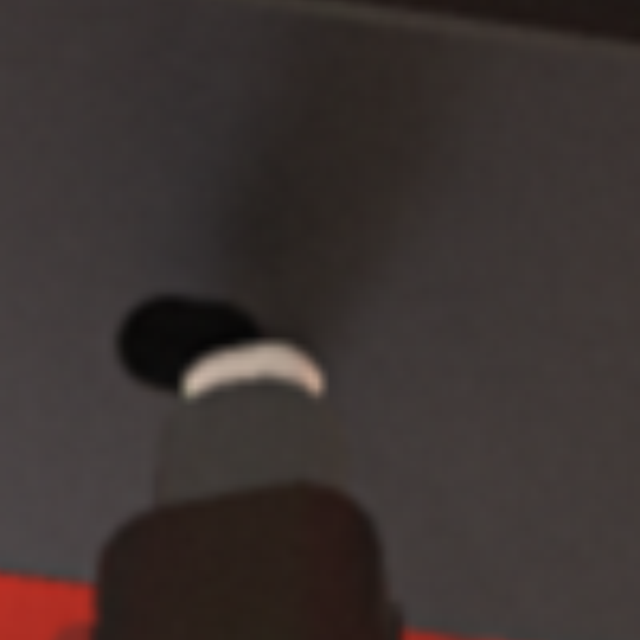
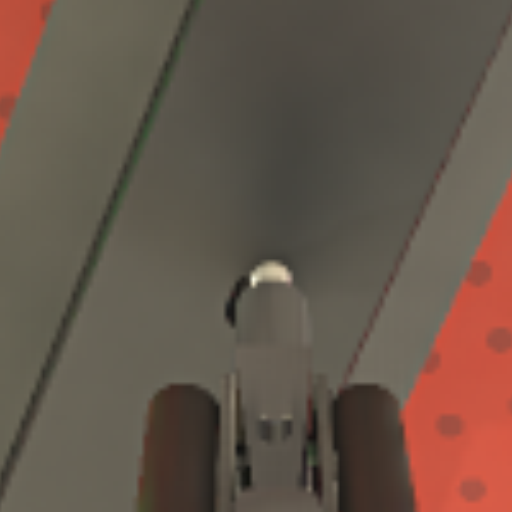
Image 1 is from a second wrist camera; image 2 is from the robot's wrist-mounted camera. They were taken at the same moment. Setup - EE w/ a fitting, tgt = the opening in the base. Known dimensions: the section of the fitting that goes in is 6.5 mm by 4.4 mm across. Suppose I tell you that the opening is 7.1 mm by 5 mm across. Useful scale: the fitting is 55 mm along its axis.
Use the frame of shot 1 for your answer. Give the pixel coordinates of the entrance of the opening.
[191, 347]
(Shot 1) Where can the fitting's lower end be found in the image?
[251, 388]
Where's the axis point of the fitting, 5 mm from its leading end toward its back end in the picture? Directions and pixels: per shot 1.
[252, 442]
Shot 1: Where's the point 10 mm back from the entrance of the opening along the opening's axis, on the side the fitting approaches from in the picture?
[192, 445]
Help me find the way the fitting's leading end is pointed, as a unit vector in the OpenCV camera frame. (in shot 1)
[0.00, -0.25, 0.97]
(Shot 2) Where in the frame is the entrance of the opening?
[251, 304]
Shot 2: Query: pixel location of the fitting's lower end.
[271, 288]
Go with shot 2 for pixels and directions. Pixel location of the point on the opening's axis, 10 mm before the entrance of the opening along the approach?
[247, 350]
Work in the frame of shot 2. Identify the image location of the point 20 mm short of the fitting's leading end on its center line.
[273, 393]
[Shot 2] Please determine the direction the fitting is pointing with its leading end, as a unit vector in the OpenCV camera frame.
[0.00, -0.25, 0.97]
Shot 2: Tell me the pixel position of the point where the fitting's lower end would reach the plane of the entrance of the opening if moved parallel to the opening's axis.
[271, 284]
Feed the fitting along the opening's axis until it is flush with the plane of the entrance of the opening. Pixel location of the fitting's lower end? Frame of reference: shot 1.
[251, 378]
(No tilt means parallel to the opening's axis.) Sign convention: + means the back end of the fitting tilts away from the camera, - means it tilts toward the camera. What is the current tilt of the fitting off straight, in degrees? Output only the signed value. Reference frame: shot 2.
+2
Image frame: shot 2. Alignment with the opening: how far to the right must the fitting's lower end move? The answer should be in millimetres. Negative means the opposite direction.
-2
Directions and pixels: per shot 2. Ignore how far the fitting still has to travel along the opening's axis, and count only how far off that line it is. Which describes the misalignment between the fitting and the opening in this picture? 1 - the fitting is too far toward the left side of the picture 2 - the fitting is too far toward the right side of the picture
2
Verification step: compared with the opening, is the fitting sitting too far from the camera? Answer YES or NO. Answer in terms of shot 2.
NO
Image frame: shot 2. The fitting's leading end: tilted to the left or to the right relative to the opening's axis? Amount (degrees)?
Left, 3°
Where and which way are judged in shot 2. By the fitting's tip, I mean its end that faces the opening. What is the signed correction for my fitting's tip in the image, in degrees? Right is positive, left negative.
3°
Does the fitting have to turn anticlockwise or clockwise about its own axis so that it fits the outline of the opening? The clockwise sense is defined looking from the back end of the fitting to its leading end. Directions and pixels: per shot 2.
Clockwise
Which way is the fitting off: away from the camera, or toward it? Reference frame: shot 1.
away
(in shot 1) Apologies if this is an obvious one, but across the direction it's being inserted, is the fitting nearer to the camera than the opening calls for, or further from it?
further
